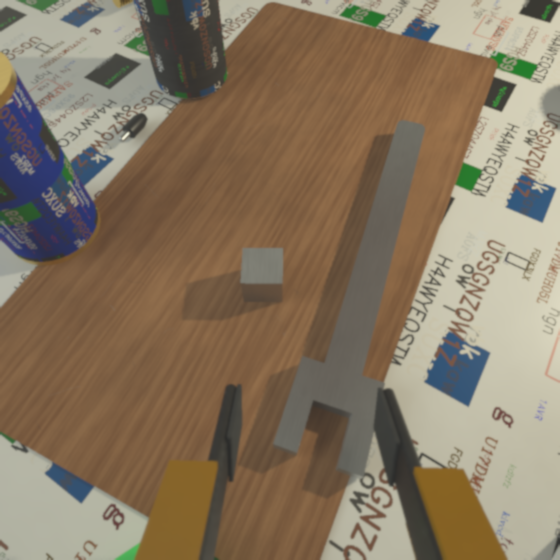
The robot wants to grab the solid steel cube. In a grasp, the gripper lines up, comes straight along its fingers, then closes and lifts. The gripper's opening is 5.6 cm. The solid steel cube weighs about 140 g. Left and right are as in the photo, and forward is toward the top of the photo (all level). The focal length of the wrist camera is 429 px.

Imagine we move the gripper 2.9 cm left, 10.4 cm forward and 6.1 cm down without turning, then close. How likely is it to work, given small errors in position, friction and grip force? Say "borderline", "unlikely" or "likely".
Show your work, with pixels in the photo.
Open fingertips: (212, 267) and (296, 268)
Their height above the table: 1.6 cm
Way in: clear.
The fingers overlap it by 2.0 cm from their tips.
Width at the pads: 2.6 cm
Once gripped, the pads press on it head-on.
Weight: about 140 g
Center of mass: (262, 275)
The pads can hold that.
Answer: likely

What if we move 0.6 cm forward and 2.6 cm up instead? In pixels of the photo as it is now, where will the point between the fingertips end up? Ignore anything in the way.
(311, 372)

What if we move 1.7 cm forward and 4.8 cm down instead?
(302, 395)

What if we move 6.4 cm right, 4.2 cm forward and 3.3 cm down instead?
(423, 340)
